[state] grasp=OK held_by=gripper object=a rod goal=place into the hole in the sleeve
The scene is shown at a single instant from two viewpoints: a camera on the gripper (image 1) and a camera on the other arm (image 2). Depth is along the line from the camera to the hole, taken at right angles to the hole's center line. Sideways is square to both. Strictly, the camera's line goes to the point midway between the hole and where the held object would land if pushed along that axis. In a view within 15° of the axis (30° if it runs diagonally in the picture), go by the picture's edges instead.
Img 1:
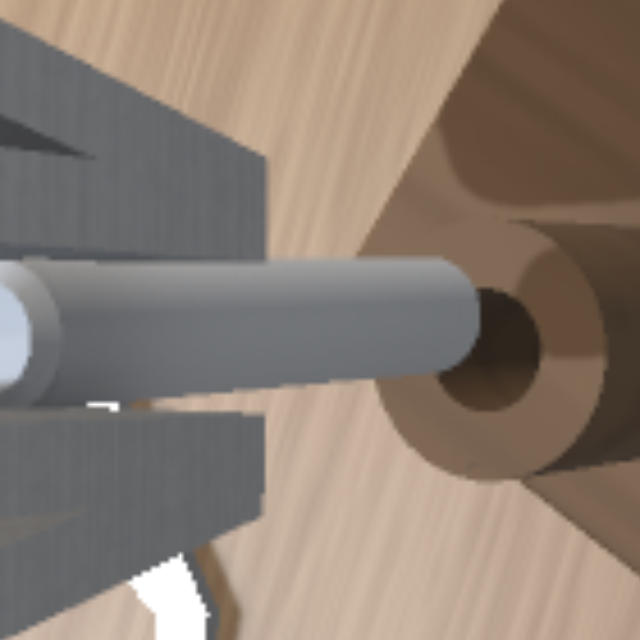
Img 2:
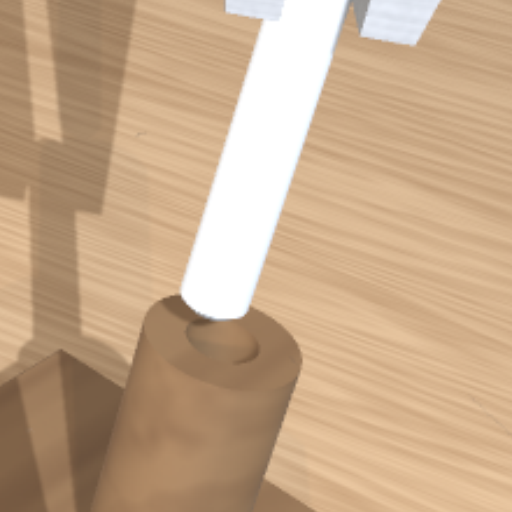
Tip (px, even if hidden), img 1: (436, 314)
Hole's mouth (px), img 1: (485, 350)
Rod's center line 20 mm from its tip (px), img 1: (243, 324)
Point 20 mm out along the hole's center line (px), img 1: (304, 359)
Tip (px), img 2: (211, 305)
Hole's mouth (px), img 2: (222, 340)
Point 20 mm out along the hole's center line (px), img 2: (277, 162)
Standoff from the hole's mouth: 4.2 mm
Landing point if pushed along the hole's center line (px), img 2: (201, 341)
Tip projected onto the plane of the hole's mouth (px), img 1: (471, 314)
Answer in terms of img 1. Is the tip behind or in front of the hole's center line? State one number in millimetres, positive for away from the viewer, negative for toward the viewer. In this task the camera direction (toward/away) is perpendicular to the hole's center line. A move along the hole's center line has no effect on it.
+0.9
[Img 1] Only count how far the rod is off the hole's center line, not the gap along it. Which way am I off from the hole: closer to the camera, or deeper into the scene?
Deeper into the scene.
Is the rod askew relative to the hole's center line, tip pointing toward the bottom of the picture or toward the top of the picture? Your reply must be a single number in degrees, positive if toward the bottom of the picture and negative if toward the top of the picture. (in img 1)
-0.8
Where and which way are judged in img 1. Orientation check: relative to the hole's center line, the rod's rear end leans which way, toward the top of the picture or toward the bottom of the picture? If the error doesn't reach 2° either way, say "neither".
neither
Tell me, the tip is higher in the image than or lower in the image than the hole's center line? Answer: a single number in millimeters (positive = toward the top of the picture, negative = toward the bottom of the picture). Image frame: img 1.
+2.1
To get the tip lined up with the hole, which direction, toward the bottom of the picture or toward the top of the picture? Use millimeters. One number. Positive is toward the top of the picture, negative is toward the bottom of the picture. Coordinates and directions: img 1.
-2.1
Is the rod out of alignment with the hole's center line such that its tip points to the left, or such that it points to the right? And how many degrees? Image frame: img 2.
0.8° left
